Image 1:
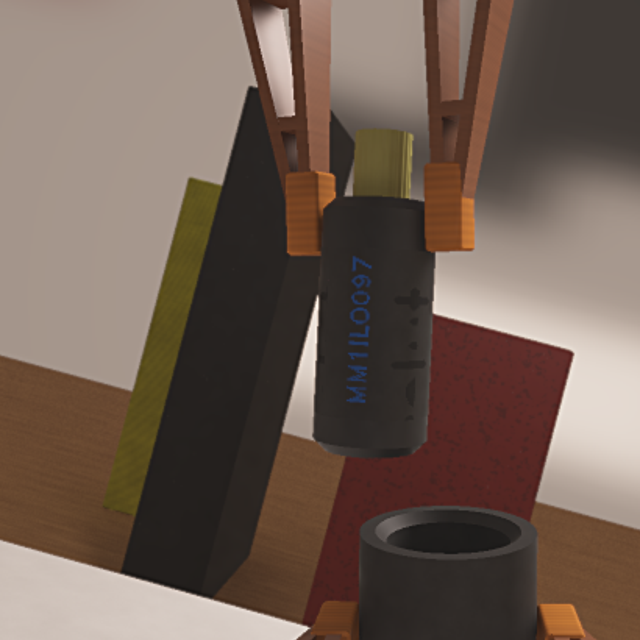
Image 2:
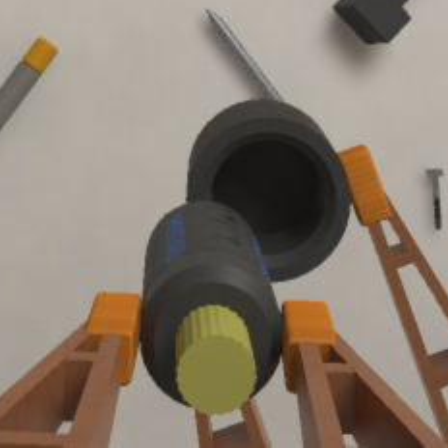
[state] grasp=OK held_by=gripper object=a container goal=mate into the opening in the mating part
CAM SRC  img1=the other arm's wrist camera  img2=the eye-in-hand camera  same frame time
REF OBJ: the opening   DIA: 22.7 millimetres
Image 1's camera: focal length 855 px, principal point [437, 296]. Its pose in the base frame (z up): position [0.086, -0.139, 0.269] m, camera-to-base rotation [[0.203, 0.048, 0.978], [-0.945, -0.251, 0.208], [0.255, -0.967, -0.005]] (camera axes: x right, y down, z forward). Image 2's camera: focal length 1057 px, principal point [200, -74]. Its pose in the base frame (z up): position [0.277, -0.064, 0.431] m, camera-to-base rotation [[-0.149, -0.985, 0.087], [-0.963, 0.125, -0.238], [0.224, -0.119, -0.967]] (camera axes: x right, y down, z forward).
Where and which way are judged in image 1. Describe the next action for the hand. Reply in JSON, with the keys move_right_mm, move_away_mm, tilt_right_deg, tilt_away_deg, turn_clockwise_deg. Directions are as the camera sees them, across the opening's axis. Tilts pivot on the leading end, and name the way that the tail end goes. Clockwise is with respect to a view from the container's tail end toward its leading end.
{"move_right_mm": 14.4, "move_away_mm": 1.0, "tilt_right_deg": -2, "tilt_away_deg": -1, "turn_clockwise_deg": 0}
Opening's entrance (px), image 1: [448, 529]
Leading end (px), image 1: [369, 448]
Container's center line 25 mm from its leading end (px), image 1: [375, 310]
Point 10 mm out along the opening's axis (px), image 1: [448, 475]
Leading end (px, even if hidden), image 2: [202, 255]
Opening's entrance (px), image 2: [268, 200]
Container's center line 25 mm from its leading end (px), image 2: [207, 298]
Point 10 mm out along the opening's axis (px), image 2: [271, 213]
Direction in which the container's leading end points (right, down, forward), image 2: [-0.03, 0.04, 1.00]
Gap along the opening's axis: 15.0 mm
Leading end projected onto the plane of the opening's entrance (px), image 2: [202, 232]
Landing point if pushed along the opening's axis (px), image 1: [368, 531]
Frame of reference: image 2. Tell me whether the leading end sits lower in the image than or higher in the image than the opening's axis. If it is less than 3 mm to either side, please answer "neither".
Lower
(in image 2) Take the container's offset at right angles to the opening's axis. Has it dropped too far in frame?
Yes
